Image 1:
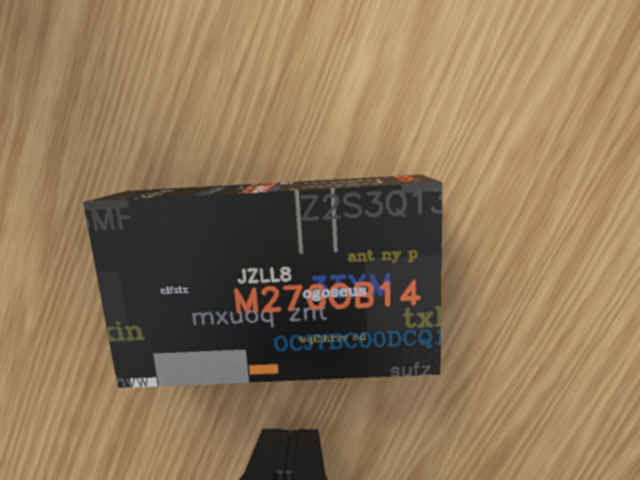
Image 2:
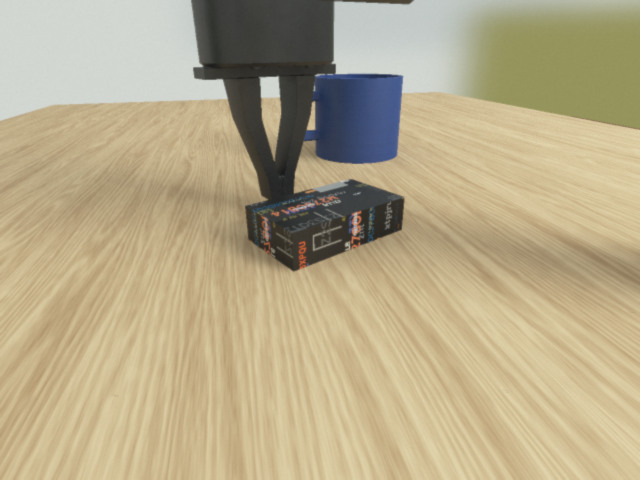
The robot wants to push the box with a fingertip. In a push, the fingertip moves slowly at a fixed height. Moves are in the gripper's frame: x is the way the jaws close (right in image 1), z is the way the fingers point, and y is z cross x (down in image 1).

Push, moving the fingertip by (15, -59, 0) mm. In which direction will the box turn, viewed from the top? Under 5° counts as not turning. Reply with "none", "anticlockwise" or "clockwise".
anticlockwise

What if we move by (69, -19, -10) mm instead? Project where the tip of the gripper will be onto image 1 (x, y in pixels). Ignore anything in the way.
(557, 421)

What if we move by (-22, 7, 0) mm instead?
(216, 473)

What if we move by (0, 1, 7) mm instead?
(292, 440)
